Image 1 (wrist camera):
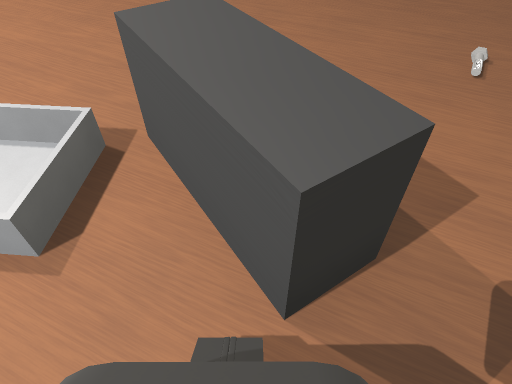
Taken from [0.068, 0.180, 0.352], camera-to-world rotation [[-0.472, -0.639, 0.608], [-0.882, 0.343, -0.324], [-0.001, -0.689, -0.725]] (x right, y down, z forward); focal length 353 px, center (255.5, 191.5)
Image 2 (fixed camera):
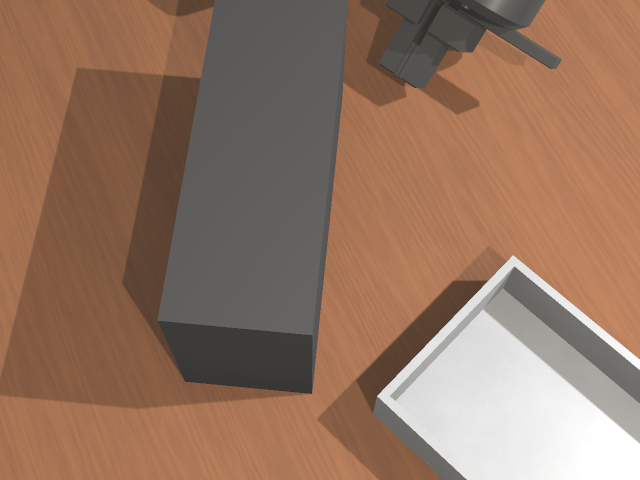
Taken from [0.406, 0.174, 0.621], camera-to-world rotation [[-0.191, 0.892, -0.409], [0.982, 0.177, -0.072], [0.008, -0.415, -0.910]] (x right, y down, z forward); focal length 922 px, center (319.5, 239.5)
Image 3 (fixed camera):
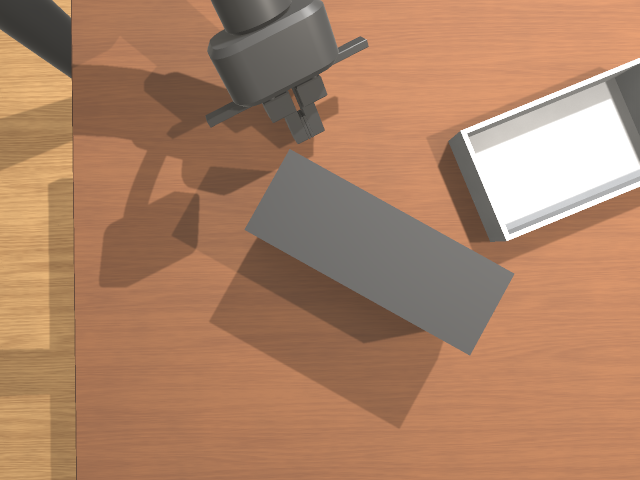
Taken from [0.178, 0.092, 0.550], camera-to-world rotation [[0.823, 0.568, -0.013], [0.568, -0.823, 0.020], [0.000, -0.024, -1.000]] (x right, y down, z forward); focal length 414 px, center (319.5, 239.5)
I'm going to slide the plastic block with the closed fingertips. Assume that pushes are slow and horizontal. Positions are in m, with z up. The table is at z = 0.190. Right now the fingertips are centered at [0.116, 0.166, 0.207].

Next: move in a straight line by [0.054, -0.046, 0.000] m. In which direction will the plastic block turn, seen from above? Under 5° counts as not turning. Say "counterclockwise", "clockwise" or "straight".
counterclockwise

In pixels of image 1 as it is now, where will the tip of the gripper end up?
[265, 218]

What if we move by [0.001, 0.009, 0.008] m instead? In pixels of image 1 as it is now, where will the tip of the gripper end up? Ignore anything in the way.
[205, 357]
